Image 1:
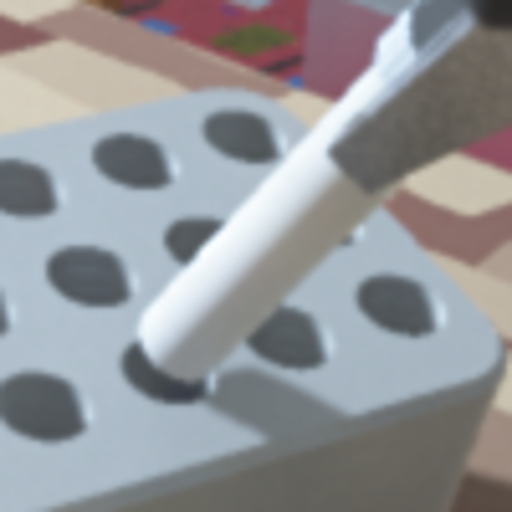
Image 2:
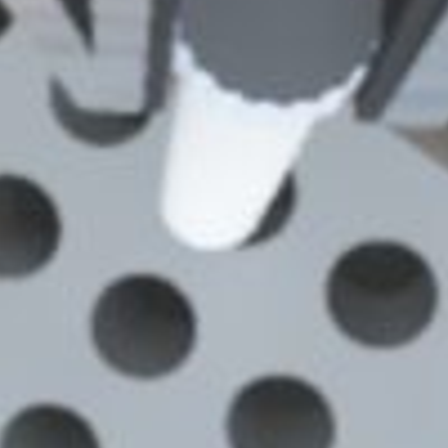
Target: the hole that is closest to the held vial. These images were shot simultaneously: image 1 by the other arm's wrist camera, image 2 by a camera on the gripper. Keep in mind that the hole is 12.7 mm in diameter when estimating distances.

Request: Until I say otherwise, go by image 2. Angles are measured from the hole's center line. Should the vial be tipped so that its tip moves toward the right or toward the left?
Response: Its tip should move toward the right.
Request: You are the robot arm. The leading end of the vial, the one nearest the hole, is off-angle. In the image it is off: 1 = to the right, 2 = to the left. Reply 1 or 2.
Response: 2
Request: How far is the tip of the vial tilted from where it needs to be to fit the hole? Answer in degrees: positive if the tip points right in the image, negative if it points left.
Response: -9.4°
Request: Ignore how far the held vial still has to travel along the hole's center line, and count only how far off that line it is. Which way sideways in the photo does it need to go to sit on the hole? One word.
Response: right
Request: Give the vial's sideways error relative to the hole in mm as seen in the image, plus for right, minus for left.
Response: -3.1 mm
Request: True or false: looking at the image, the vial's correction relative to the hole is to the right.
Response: True
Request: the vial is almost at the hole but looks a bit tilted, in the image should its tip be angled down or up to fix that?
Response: its tip should be angled up.
